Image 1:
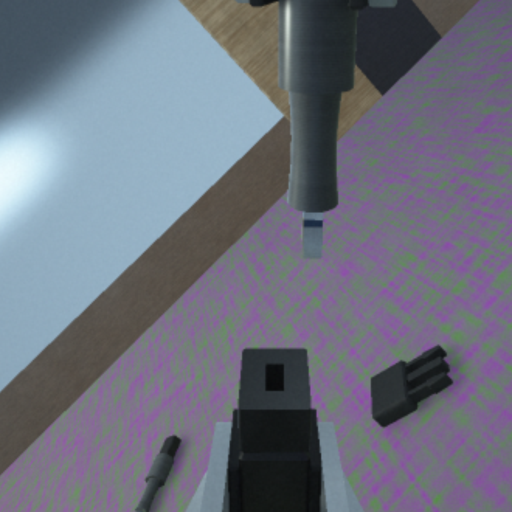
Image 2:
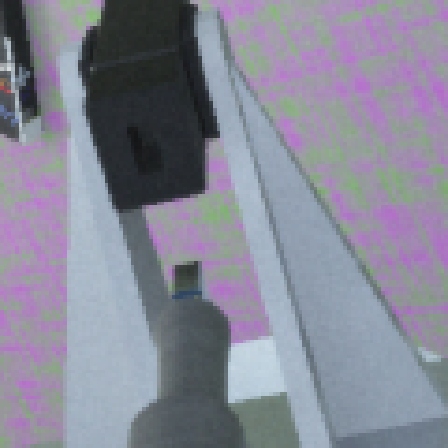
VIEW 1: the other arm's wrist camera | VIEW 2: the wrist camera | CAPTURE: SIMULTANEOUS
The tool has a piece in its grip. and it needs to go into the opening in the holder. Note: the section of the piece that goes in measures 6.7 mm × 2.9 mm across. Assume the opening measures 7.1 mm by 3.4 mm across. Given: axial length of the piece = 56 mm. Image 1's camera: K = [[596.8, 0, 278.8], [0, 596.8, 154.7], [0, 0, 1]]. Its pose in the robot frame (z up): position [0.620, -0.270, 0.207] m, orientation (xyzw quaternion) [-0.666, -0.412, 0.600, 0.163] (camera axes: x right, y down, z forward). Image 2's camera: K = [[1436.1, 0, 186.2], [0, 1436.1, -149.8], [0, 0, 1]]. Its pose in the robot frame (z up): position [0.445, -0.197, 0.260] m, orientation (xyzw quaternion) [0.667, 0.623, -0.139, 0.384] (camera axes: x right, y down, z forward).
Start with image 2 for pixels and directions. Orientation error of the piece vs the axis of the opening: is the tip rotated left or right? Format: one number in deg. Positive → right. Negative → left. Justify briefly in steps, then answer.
Tip at (194, 288)
20 mm back along its center line: (191, 407)
If it were straight, that would be at (191, 407)
The difference has a component of 0.0 px left
At about 10.38 px/mm, that's 0.0 / 10.38 = 0.0 mm
Its rear end leans asin(0.0 / 20) = 0° that way
Final answer: 0
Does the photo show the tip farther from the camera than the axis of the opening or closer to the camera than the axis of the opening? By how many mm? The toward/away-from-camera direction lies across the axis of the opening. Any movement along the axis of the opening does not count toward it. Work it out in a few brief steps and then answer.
Image 2: tip at (194, 288), opening at (145, 148)
Image 1: tip at (311, 248), opening at (274, 376)
Let g be the gap along the axis, d the offset away from image 2's camera, and s the offset to the right in image 2
s ≈ 6.7 mm
In image 2 it looks 14.5 mm out along the axis: 0.47 g + 0.88 d - 0.03 s = 14.5
In image 1 it looks 19.2 mm out along the axis: 0.77 g - 0.61 d - 0.19 s = 19.2
Solving: g = 28.0 mm, d = 1.8 mm
Final answer: Farther, 1.8 mm
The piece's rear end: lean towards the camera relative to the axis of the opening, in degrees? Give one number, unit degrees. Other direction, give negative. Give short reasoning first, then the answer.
If it were straight, the piece would be seen about 33° from end-on
It's seen about 33° from end-on
Its rear end leans 33 - 33 = 0°
Final answer: 0
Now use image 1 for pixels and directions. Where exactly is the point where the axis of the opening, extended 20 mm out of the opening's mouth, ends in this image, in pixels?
(274, 280)
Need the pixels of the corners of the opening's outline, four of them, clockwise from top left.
(265, 363), (283, 363), (284, 390), (265, 390)
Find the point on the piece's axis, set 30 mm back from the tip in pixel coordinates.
(316, 61)
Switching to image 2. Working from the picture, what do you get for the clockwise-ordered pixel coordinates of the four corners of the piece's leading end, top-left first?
(174, 265), (200, 259), (214, 311), (188, 317)
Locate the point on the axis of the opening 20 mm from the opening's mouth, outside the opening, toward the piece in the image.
(137, 232)
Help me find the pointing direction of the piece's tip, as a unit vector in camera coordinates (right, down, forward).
[0.02, -0.28, 0.96]
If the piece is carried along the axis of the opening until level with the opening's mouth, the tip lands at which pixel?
(196, 163)
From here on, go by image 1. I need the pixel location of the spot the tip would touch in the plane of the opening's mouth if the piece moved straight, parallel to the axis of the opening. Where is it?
(308, 390)
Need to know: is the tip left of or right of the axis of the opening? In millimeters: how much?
Right, 6.0 mm
